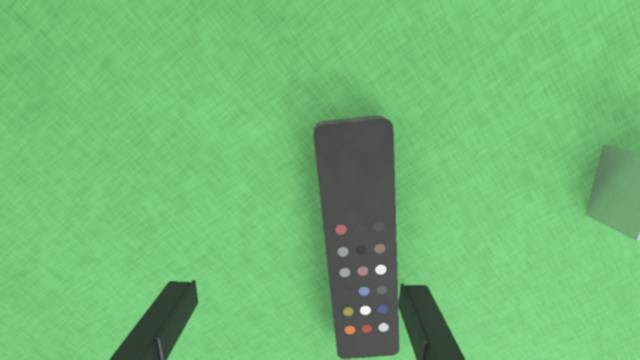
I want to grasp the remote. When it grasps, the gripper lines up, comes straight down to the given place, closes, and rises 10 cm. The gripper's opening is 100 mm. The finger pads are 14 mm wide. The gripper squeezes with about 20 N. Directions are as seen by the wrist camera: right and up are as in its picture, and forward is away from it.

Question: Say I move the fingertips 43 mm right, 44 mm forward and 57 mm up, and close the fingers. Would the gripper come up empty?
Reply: No

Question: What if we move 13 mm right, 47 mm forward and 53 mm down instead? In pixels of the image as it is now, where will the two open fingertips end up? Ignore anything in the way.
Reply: (247, 346) and (400, 349)
